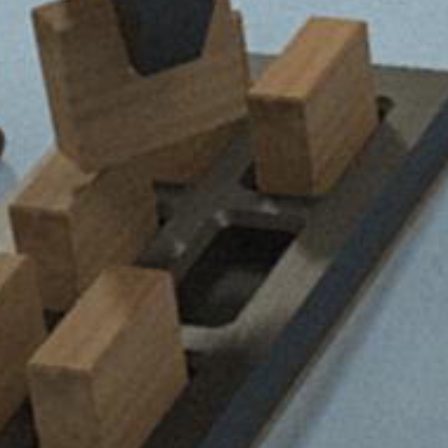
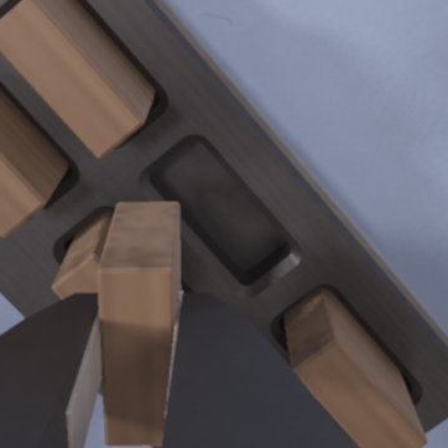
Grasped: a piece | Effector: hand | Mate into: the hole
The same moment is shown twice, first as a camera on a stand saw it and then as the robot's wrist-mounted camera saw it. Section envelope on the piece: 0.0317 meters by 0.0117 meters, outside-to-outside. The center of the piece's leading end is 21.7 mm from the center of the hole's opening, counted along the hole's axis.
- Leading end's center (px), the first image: [153, 133]
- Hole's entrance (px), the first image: [222, 267]
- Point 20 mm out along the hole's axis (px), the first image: [207, 166]
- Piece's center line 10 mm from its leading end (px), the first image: [144, 82]
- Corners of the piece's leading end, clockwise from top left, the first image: [61, 150], [216, 93], [244, 116], [87, 175]
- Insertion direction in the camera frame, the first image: [0.08, 0.80, 0.59]
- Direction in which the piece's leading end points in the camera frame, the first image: [0.09, 0.78, 0.62]
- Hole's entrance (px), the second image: [221, 218]
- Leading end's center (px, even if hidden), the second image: [150, 277]
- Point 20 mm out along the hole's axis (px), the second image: [221, 258]
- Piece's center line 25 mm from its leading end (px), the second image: [139, 353]
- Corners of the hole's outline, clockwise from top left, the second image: [143, 180], [195, 139], [296, 254], [245, 293]
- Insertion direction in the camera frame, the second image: [0.00, -0.23, 0.97]
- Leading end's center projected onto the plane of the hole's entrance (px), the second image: [159, 232]
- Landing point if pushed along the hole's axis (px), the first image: [170, 242]
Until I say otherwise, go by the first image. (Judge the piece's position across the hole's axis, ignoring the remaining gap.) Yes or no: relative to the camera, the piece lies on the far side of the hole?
Yes
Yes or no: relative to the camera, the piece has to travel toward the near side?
Yes
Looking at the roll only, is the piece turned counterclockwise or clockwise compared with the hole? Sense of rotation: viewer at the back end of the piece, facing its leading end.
Clockwise
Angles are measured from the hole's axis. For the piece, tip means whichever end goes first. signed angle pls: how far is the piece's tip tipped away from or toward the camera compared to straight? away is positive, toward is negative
+2°
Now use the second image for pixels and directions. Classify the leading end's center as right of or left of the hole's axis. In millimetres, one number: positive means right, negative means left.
-13
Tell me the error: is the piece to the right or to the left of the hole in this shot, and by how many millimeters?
To the left, 13 millimeters
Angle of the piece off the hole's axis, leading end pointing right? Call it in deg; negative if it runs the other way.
-1
